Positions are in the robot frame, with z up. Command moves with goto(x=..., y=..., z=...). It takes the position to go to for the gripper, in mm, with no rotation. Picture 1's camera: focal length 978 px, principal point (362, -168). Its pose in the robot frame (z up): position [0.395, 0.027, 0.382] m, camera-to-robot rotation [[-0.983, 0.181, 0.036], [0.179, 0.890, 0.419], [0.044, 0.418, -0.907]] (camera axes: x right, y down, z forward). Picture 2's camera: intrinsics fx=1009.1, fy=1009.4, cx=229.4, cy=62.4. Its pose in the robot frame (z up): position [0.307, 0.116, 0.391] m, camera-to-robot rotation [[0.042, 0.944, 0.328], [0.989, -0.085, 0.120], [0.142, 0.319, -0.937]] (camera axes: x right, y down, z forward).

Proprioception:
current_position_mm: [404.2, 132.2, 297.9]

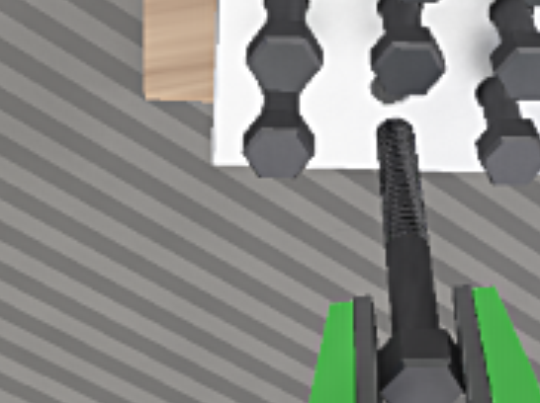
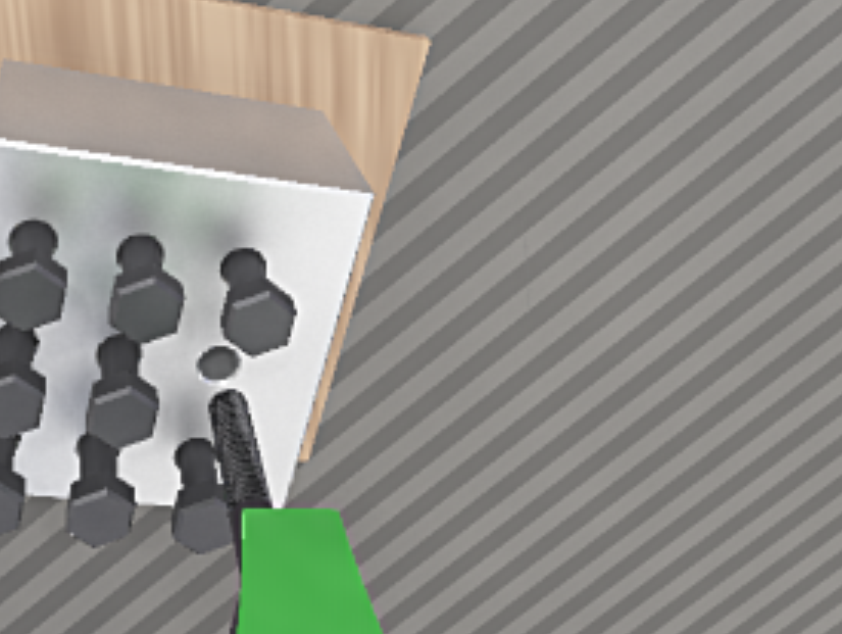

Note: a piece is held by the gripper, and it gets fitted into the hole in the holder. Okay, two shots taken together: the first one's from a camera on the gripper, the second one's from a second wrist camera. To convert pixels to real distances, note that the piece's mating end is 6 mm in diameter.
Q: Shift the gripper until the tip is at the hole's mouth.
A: goto(x=404.2, y=132.2, z=288.2)
